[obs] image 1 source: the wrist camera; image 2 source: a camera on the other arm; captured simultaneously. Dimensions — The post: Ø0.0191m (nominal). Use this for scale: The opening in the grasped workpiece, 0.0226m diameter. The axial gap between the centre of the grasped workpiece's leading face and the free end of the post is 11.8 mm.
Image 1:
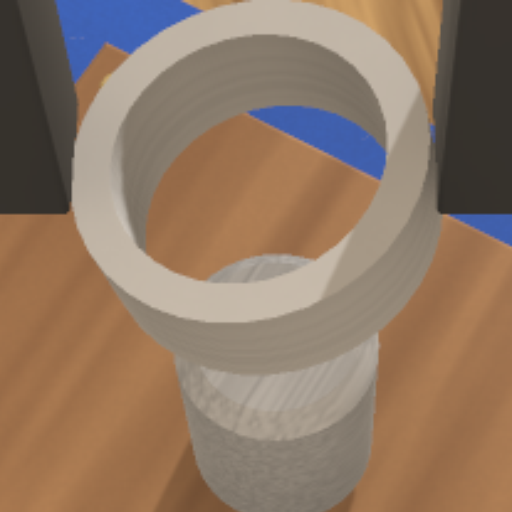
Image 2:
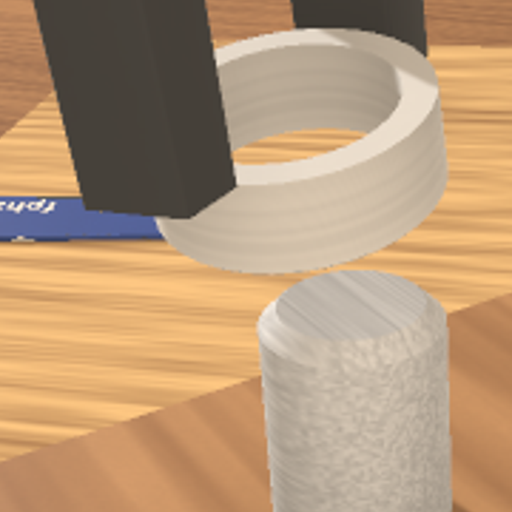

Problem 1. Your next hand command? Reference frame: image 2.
Tilt the grasped workpiece's top 5 deg right and 9 deg away from the camera, pivoting on its lower end. Move the grasped workpiece 4.3 mm right and 2.7 mm toward the camera. Then guide it straight on.
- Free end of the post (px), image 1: [275, 335]
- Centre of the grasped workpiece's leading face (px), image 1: [272, 220]
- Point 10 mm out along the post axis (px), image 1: [272, 283]
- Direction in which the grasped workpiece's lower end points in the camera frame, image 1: [0.18, 0.29, 0.94]
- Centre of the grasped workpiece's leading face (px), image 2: [300, 188]
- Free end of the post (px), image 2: [350, 303]
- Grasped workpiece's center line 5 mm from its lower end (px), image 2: [292, 144]
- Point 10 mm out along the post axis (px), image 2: [345, 212]
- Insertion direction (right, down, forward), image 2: [0.07, 0.91, 0.42]
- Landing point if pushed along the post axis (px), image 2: [307, 293]
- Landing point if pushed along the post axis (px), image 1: [276, 286]
